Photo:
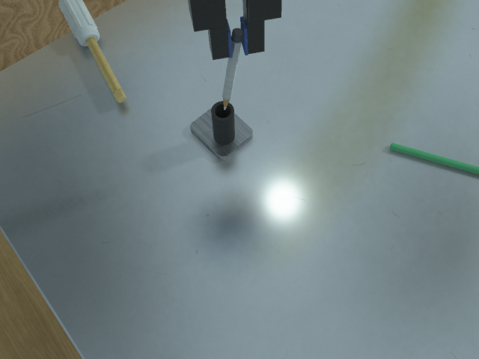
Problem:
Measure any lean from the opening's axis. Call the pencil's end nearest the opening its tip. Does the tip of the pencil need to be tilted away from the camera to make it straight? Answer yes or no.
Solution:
yes
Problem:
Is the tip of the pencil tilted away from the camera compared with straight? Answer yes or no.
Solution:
no
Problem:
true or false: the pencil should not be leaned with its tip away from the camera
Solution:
false
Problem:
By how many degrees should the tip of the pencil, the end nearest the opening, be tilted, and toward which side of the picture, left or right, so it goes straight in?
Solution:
8° to the right
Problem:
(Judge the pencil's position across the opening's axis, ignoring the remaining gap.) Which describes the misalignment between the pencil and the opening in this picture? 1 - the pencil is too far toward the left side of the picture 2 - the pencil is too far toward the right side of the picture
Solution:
2
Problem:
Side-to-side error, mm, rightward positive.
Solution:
1.8 mm
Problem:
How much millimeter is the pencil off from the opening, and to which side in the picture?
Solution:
1.8 mm to the right
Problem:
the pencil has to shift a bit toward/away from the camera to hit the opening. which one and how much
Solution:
away, 13.5 mm
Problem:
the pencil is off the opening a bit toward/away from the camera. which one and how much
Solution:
toward, 13.5 mm
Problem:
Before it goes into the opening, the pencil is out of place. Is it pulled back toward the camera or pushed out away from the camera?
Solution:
Pulled back
